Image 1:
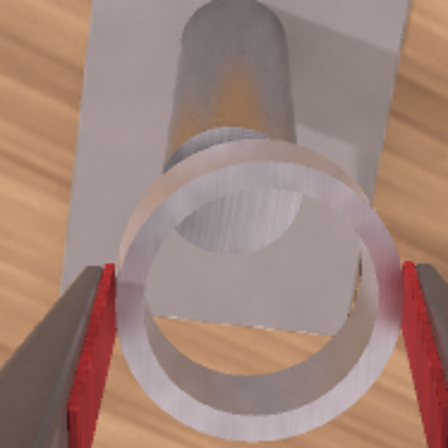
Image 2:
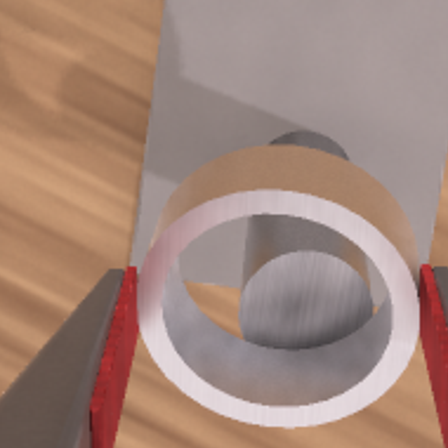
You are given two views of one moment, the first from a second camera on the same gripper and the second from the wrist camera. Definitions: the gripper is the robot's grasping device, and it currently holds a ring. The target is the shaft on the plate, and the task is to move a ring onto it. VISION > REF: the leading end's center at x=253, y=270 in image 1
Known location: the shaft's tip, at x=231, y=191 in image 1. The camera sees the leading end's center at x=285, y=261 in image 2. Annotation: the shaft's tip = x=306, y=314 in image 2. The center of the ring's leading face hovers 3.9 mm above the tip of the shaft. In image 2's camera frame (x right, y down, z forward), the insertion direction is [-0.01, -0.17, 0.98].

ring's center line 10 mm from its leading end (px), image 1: x=260, y=298
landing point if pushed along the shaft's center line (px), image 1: x=253, y=255
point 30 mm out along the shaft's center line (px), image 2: x=309, y=432
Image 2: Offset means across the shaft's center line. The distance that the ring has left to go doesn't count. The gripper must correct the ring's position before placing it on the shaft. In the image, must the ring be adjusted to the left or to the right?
To the right
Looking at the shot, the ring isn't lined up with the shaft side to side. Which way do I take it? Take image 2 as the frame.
Right
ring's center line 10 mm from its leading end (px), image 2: x=277, y=305
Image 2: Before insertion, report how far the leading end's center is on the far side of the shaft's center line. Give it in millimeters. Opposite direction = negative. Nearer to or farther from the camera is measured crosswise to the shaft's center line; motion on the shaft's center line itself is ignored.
-10
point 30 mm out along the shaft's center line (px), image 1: x=228, y=317
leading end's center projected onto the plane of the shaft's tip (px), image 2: x=285, y=249
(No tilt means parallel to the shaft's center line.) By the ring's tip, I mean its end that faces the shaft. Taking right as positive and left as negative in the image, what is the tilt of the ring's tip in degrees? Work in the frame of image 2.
5°
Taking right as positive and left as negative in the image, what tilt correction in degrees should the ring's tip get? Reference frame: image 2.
-5°
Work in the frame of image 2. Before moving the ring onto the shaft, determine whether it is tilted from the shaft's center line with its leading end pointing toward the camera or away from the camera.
toward
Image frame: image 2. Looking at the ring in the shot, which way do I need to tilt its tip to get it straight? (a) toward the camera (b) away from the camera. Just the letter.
b
